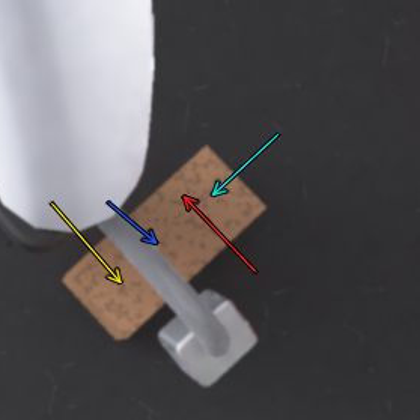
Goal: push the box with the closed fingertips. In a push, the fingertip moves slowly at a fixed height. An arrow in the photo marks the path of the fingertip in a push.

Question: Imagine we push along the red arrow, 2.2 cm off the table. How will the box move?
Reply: It slides, and turns counterclockwise by about 35° (seen from above).
